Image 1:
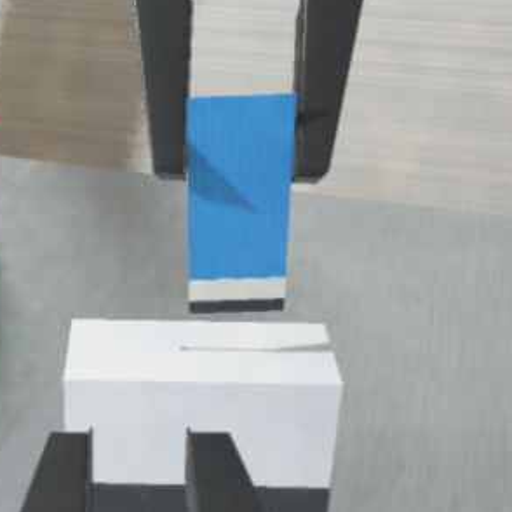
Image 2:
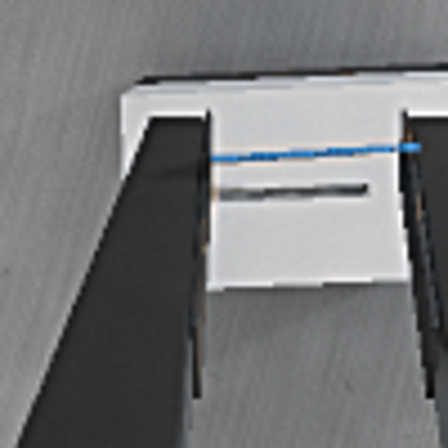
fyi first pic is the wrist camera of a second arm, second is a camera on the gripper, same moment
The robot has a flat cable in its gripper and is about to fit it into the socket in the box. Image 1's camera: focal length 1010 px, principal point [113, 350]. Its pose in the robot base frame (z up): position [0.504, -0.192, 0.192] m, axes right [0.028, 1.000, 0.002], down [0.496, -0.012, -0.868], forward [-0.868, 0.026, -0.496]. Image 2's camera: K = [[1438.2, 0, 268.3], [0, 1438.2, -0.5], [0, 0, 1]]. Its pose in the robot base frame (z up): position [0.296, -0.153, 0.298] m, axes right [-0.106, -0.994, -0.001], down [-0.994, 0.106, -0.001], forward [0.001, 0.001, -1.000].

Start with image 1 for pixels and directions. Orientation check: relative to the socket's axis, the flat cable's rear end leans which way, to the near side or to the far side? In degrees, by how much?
Near side, 7 deg

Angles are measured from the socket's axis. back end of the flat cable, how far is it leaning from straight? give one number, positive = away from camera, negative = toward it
-7°

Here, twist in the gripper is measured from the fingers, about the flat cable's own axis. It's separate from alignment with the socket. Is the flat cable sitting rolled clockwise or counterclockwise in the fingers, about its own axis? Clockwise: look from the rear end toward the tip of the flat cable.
Counterclockwise

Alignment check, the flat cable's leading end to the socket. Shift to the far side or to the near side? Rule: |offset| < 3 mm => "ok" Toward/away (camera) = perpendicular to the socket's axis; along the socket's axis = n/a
Far side

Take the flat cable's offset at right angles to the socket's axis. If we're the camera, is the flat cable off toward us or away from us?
toward us

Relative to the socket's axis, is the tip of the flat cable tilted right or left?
Right

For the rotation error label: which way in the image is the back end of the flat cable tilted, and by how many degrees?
Left, 2°

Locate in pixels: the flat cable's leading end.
[236, 311]

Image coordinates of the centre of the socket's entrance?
[227, 348]

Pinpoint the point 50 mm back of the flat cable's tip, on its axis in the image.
[240, 131]

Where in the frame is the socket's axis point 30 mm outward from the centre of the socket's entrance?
[234, 248]

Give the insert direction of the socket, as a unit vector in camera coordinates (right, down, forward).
[0.00, 0.87, 0.50]

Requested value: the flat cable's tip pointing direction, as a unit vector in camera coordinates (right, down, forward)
[0.05, 0.81, 0.59]

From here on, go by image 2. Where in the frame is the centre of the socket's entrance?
[292, 193]

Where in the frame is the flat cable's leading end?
[287, 155]

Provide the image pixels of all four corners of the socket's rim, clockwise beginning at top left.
[218, 191], [366, 184], [367, 196], [218, 202]

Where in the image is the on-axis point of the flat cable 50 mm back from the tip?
[310, 153]

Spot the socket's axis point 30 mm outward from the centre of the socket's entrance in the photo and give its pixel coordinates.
[295, 220]

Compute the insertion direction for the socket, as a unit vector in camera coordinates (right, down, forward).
[0.00, 0.00, 1.00]

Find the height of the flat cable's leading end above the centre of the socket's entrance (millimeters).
16 mm

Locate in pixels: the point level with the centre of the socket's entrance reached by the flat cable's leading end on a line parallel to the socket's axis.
[286, 145]

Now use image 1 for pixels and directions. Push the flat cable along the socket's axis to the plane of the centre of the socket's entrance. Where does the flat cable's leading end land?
[232, 363]

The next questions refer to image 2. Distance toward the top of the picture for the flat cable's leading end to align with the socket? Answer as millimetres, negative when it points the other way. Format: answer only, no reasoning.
-8
